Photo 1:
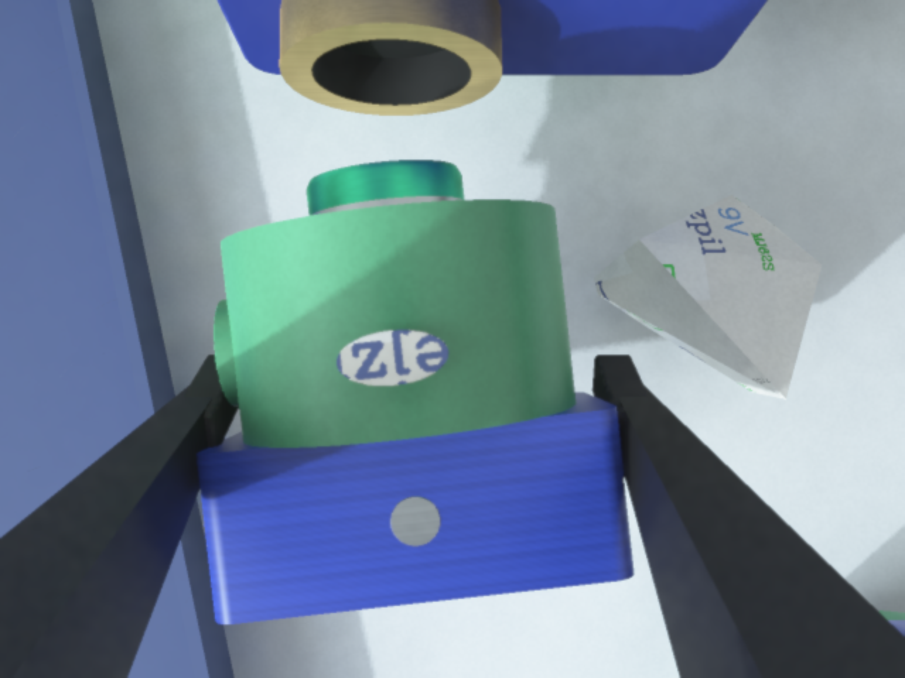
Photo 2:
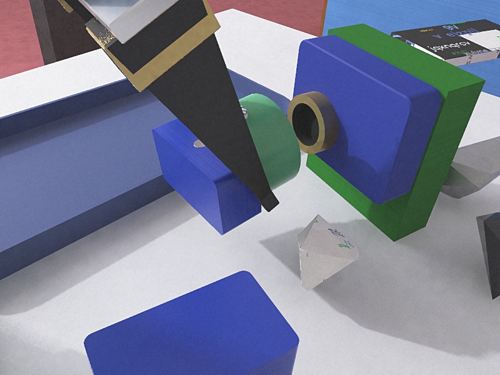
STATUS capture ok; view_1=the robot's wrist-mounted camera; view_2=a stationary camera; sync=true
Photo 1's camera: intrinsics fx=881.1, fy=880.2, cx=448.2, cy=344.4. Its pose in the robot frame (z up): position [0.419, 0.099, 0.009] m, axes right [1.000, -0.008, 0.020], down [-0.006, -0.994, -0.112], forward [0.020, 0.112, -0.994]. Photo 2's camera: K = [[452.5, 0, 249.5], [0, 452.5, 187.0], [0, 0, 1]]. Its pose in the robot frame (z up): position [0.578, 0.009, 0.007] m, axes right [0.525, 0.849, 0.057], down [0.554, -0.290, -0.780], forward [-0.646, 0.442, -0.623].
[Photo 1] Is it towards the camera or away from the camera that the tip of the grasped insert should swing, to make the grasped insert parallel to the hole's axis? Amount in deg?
Away, 7 degrees
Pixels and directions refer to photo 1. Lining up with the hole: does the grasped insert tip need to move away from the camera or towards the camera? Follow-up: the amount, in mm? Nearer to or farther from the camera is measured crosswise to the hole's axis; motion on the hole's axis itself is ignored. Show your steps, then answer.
Photo 1: tip at (383, 175), hole at (391, 75)
Photo 2: tip at (280, 132), hole at (305, 124)
Let g be the gap along the axis, d the offset away from photo 1's camera, and s the offset to the right in photo 1
s ≈ -1.3 mm
In photo 1 it looks 14.6 mm out along the axis: 0.92 g + 0.4 d = 14.6
In photo 2 it looks 0.3 mm across the axis (down is positive): 0.76 d + 0.65 s = 0.3
Solving: g = 15.2 mm, d = 1.5 mm
=> Towards, 1.5 mm
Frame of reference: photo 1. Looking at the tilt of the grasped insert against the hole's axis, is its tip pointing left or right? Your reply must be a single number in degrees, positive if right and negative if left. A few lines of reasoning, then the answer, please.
Tip at (383, 175)
50 mm back along its center line: (420, 503)
If it were straight, that would be at (383, 511)
The difference has a component of 37.4 px right
At about 6.75 px/mm, that's 37.4 / 6.75 = 5.5 mm
Its back end leans asin(5.5 / 50) = 6° that way, so its tip points left
=> -6
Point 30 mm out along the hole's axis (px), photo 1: (392, 270)
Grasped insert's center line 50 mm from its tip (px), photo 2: (203, 171)
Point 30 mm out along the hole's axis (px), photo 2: (259, 138)
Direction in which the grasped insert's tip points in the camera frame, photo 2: [0.79, -0.44, 0.43]
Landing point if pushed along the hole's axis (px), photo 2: (303, 125)
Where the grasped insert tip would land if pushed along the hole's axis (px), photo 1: (383, 79)
